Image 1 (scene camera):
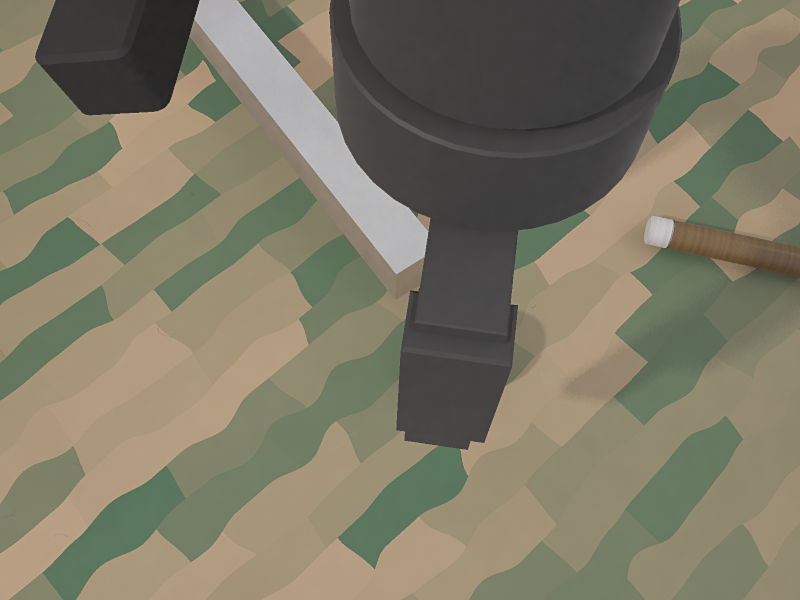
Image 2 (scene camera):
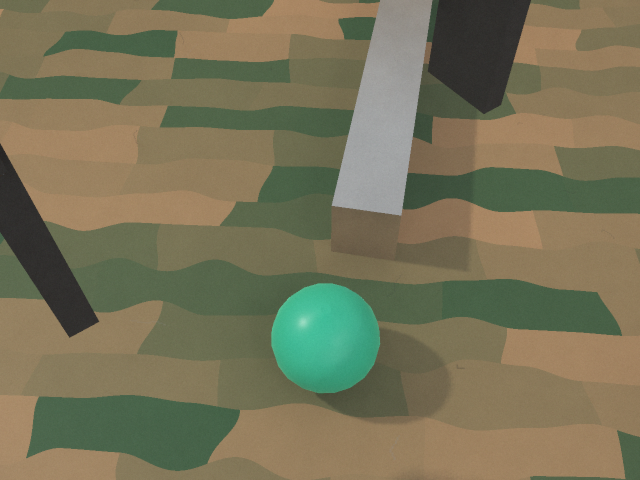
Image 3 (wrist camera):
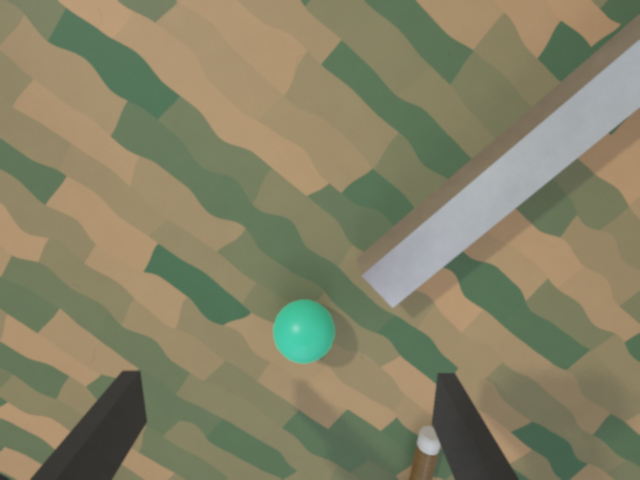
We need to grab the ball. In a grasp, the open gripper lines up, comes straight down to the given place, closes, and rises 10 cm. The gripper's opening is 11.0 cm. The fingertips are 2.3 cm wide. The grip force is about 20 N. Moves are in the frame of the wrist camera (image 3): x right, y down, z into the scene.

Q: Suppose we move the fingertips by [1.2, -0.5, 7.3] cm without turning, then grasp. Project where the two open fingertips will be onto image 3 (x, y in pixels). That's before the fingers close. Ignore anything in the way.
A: [227, 331] and [414, 333]

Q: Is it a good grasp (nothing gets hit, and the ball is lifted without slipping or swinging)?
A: Yes.

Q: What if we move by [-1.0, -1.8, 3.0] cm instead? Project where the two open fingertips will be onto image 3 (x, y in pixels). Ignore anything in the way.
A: [156, 326] and [392, 328]

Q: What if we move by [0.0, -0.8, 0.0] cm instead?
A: [144, 372] and [432, 374]

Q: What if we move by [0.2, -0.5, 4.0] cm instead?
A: [189, 349] and [412, 351]

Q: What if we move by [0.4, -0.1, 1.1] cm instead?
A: [168, 380] and [435, 382]

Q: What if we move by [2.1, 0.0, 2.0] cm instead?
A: [215, 374] and [465, 376]

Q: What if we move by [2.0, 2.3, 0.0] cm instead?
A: [198, 453] and [486, 455]
